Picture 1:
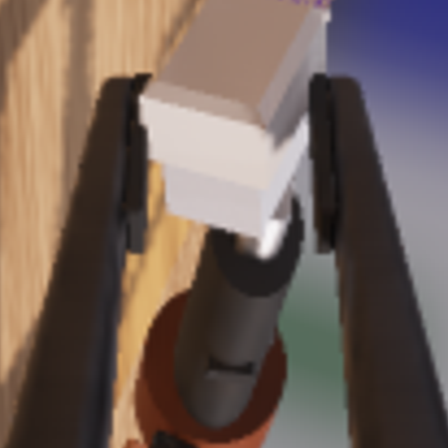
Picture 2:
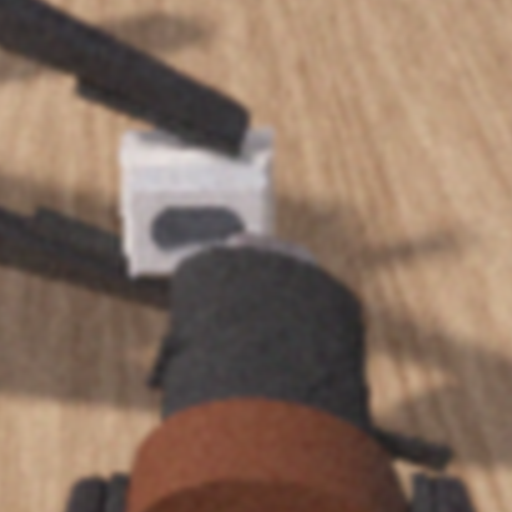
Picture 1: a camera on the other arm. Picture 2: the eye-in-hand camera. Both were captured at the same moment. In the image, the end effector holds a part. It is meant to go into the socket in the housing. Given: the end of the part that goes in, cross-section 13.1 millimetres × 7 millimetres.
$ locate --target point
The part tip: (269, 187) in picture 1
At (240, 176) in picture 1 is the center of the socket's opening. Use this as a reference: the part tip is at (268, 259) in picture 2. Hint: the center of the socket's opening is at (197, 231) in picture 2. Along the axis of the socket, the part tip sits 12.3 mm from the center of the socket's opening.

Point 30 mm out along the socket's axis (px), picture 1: (244, 312)
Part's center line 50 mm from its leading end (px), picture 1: (212, 368)
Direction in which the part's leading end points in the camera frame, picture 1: [0.17, -0.65, -0.74]
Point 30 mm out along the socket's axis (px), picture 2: (192, 313)
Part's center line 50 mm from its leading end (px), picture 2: (269, 505)
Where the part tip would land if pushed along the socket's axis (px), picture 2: (267, 227)
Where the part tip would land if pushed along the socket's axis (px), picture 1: (268, 128)
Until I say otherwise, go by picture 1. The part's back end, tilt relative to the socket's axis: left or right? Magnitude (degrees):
Left, 11°
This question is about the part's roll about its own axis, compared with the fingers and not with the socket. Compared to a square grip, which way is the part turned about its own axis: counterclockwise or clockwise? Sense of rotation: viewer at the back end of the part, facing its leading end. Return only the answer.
Clockwise
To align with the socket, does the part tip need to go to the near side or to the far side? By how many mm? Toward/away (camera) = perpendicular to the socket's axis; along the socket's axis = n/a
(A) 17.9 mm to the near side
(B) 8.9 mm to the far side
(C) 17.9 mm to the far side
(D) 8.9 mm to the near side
D
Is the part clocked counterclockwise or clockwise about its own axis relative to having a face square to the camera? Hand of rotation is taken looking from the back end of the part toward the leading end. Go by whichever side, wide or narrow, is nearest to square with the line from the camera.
Clockwise
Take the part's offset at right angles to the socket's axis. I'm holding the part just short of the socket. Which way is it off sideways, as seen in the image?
Right.
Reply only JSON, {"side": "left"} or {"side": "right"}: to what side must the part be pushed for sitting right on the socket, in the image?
{"side": "left"}
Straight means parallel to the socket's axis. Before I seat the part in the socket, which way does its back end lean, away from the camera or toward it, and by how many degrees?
Away from the camera, by 3 degrees.
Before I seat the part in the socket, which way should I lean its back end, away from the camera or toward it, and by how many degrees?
Toward the camera, by 3 degrees.
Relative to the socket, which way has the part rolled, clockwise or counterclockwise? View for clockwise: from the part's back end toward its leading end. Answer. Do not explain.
Clockwise
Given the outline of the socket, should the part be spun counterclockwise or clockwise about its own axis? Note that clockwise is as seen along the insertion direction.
Counterclockwise
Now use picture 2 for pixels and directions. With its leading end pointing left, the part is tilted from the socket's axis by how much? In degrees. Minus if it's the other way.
-1
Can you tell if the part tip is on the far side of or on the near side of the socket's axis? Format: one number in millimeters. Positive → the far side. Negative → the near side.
-0.6
